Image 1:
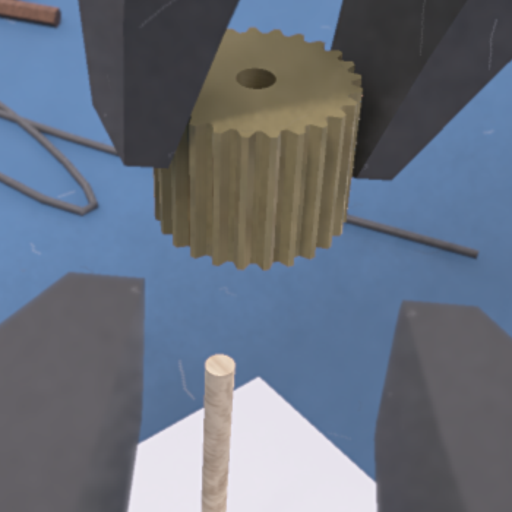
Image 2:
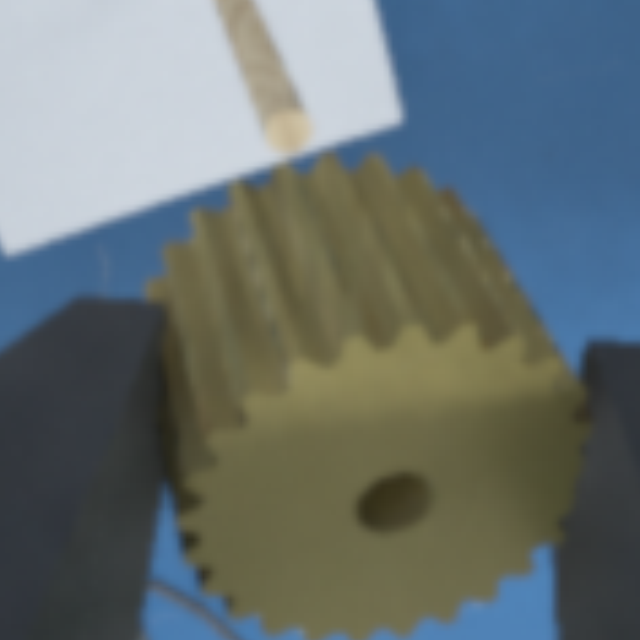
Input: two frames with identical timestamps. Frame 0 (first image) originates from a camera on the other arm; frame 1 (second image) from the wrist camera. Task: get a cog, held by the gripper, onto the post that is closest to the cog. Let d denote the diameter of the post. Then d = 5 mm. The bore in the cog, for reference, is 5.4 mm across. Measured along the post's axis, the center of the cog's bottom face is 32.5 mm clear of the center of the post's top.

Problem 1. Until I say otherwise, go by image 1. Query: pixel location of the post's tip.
(220, 365)
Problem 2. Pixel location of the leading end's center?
(250, 208)
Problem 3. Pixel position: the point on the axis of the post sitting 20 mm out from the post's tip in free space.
(224, 275)
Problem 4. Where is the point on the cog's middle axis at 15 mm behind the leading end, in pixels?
(254, 120)
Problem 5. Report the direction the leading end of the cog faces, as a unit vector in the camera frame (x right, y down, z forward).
[-0.03, 0.72, 0.69]
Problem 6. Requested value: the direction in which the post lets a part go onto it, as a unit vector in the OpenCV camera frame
[-0.05, 0.72, 0.69]
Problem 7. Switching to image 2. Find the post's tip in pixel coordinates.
(288, 132)
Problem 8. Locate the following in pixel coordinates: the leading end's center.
(321, 314)
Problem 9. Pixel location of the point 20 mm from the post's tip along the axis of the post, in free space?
(331, 234)
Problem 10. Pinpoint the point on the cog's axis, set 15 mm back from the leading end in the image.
(370, 438)
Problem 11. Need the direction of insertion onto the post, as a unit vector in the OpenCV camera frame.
[-0.22, -0.60, 0.77]
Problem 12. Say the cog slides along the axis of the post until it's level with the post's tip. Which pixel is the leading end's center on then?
(254, 129)
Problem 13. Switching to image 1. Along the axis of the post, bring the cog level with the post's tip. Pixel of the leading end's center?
(240, 362)
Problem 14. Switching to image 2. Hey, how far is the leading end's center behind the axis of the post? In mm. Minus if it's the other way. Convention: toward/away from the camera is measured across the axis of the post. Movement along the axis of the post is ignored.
-2
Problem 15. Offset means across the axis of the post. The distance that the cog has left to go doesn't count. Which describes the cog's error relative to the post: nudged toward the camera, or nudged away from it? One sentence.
It's nudged toward the camera.
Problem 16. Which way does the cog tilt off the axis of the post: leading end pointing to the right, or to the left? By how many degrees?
1° left
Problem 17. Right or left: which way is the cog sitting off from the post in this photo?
left
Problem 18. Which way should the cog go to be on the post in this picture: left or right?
right
